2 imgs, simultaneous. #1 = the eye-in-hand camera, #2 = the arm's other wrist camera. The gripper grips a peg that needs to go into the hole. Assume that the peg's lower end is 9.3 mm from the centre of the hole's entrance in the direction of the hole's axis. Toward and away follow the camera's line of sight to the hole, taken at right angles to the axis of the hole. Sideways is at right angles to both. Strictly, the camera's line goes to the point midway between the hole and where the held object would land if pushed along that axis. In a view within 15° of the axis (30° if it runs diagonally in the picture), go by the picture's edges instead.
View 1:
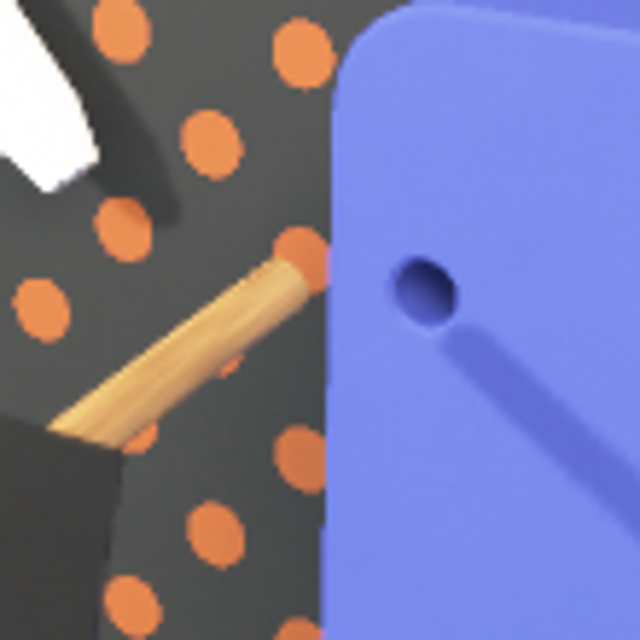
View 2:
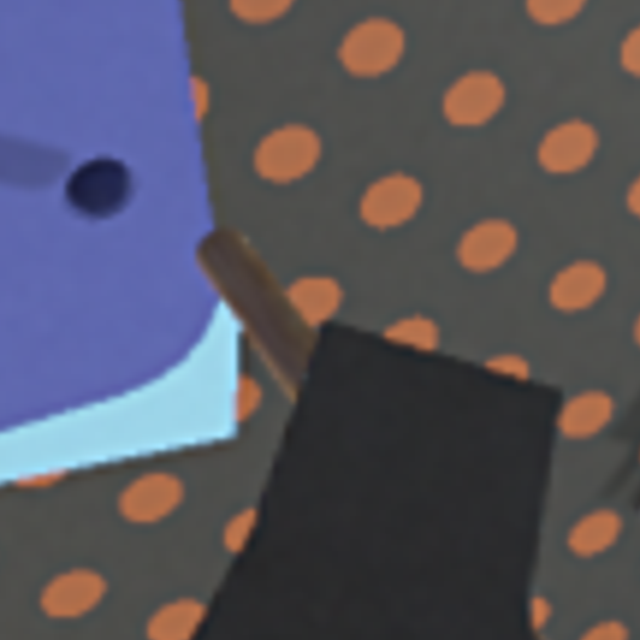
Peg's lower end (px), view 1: (285, 283)
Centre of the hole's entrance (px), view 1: (423, 296)
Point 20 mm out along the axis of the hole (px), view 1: (301, 376)
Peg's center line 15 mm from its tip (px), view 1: (174, 368)
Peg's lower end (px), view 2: (220, 250)
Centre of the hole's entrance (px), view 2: (99, 188)
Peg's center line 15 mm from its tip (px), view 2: (280, 333)
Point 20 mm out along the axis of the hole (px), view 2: (160, 331)
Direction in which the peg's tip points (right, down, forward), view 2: [-0.51, -0.36, 0.78]
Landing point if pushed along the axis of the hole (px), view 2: (190, 187)
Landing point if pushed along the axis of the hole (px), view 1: (341, 250)

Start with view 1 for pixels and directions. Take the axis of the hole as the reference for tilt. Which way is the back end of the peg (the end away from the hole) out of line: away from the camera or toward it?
Away from the camera

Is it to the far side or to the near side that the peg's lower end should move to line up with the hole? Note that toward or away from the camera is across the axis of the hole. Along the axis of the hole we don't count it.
Near side

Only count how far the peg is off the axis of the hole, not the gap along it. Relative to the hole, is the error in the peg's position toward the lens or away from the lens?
Away from the lens

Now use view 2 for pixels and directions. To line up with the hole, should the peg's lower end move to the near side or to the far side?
Near side
